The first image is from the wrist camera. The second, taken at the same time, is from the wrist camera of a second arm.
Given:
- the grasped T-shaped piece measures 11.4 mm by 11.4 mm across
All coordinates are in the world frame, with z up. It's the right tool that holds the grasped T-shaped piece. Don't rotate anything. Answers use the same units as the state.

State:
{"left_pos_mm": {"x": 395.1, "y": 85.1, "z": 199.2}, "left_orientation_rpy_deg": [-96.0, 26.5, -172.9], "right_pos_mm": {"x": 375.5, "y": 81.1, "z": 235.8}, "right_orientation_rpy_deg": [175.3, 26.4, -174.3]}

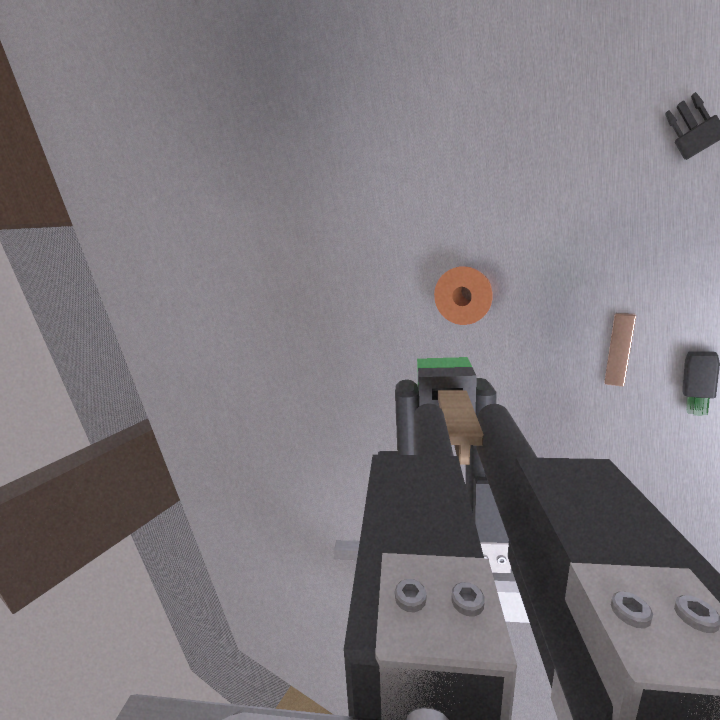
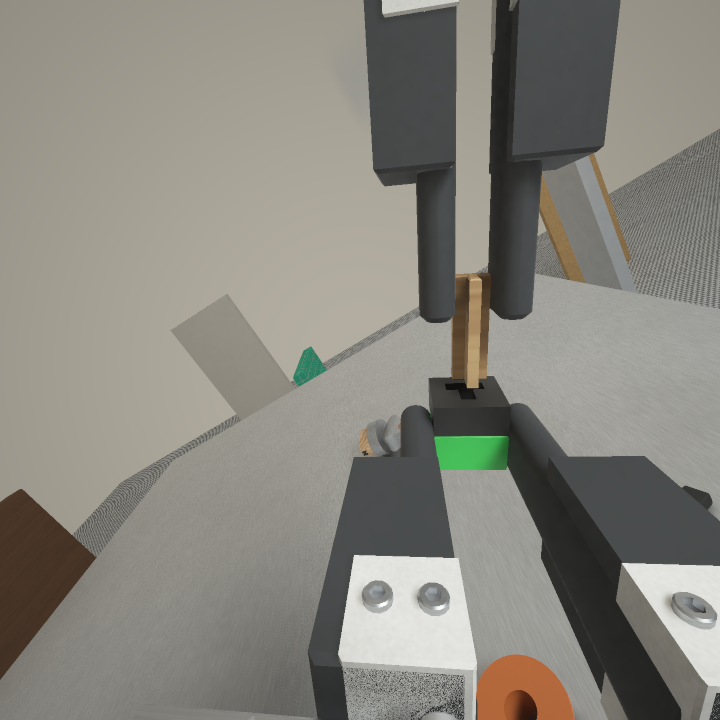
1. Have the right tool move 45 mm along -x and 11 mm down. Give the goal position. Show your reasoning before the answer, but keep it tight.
Now at {"x": 375.5, "y": 81.1, "z": 235.8}
Move by {"x": -45.0, "y": 0.0, "z": -11.0}
x: 375.5 - 45.0 = 330.5
y: 81.1 + 0.0 = 81.1
z: 235.8 - 11.0 = 224.8
Answer: {"x": 330.5, "y": 81.1, "z": 224.8}

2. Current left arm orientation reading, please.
[-96.0, 26.5, -172.9]
